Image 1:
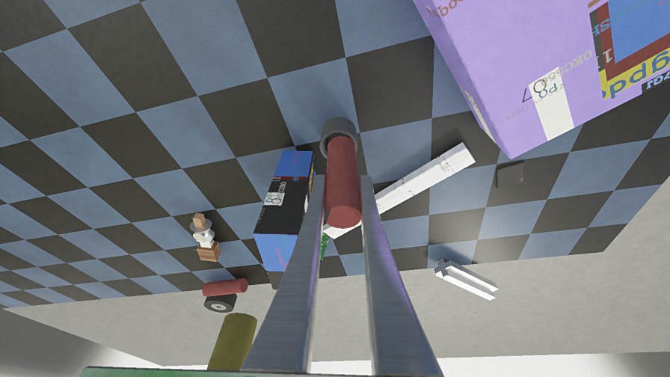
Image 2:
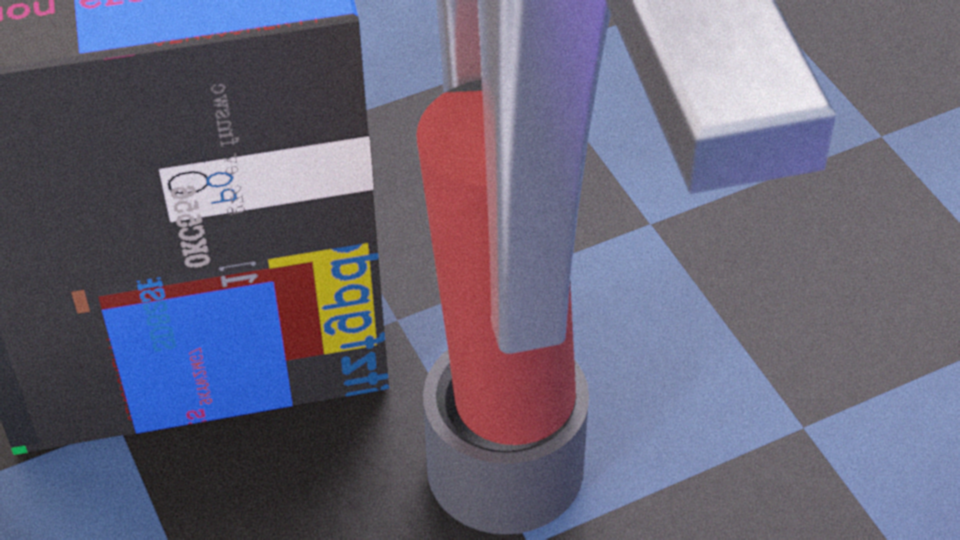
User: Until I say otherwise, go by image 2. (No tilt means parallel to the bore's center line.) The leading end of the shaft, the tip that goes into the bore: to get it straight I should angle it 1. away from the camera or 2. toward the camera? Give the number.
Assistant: 2
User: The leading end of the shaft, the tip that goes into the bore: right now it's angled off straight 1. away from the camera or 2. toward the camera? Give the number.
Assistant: 1
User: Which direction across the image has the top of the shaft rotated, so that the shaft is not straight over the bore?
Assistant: Left
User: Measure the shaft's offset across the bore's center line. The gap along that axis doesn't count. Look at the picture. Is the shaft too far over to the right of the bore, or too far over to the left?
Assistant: right
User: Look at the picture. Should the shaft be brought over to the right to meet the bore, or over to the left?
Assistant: left
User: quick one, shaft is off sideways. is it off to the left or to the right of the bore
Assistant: to the right
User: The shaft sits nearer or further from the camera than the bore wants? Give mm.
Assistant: Nearer, 1.5 mm.
